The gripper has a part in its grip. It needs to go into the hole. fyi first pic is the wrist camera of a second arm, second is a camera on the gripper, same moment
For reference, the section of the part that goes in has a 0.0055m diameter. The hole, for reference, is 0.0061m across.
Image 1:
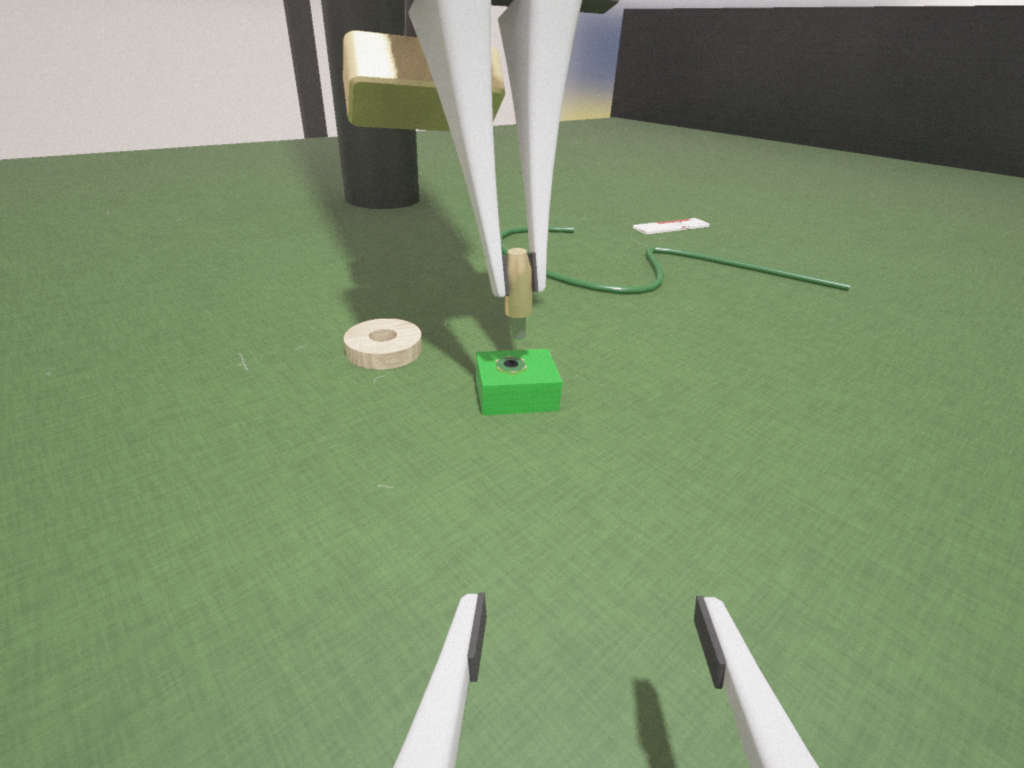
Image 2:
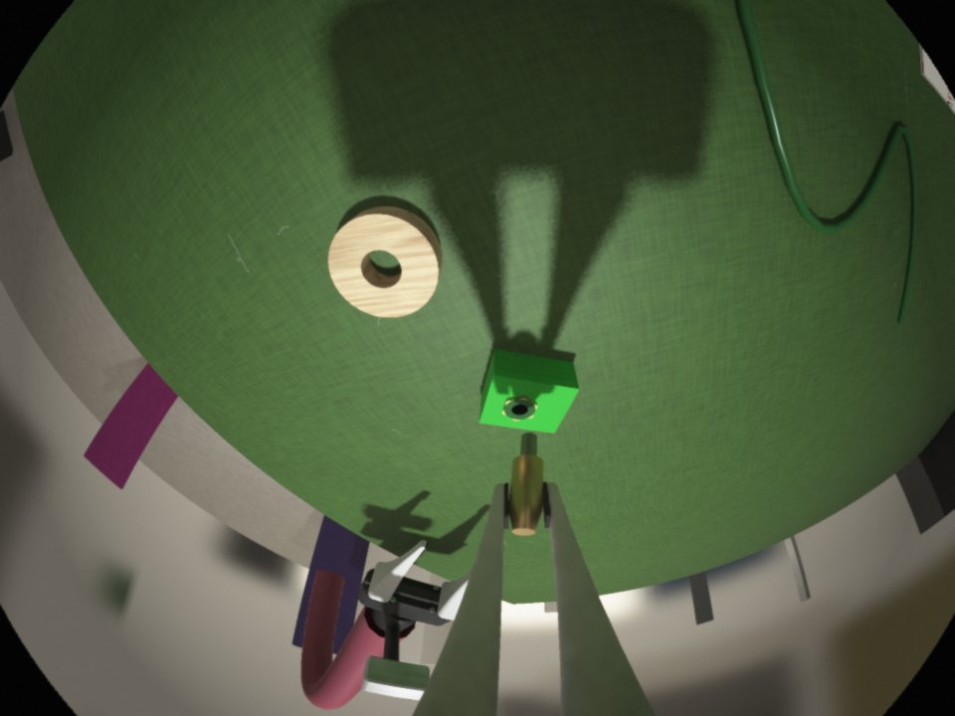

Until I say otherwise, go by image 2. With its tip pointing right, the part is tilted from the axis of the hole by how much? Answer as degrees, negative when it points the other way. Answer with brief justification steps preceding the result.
Tip at (529, 435)
30 mm back along its center line: (524, 517)
If it were straight, that would be at (532, 517)
The difference has a component of 8.1 px left
At about 3.46 px/mm, that's 8.1 / 3.46 = 2.3 mm
Its tail end leans asin(2.3 / 30) = 4° that way, so its tip points right
Final answer: 4
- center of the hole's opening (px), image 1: (511, 363)
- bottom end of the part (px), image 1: (519, 337)
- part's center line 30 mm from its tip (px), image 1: (517, 263)
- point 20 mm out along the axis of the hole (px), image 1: (513, 318)
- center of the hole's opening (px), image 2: (519, 409)
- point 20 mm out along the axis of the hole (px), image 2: (521, 456)
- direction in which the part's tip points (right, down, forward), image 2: [0.13, -0.65, 0.75]
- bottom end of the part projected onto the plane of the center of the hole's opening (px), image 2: (527, 409)
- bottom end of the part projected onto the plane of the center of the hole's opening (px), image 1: (517, 362)
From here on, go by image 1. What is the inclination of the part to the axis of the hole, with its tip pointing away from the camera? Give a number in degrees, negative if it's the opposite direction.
2
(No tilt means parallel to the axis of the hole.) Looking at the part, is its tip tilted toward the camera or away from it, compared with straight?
away
